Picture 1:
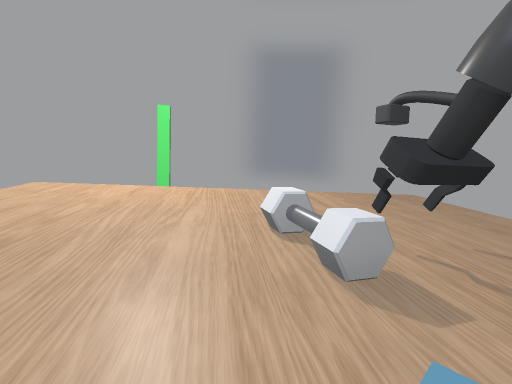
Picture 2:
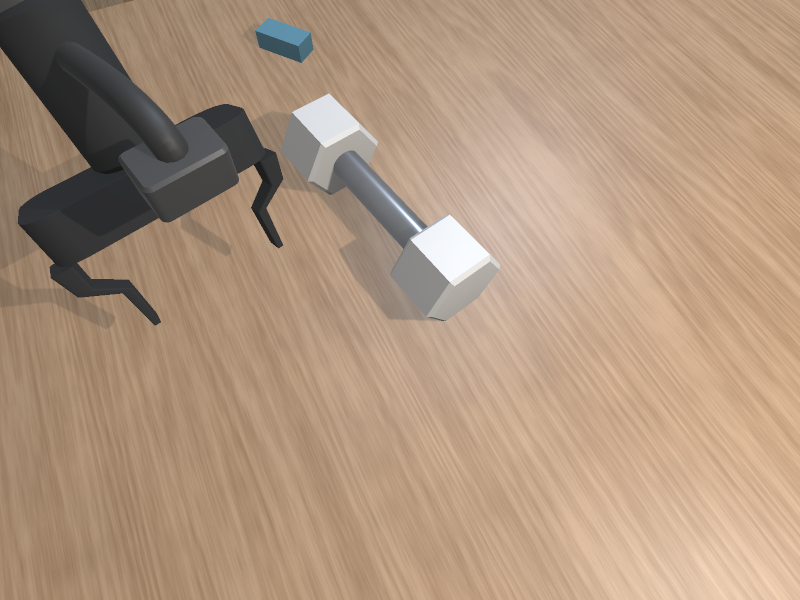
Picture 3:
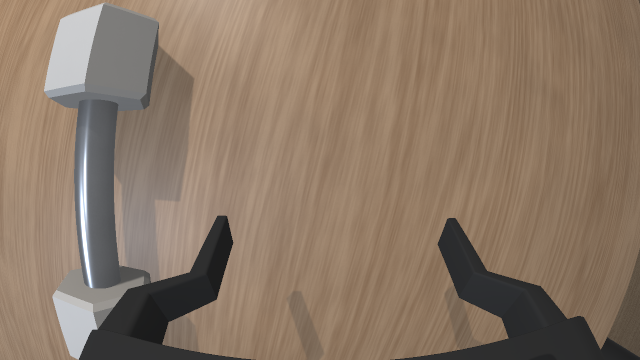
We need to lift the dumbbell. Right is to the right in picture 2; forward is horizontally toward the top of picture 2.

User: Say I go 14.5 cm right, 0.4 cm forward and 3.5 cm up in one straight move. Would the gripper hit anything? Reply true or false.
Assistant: false
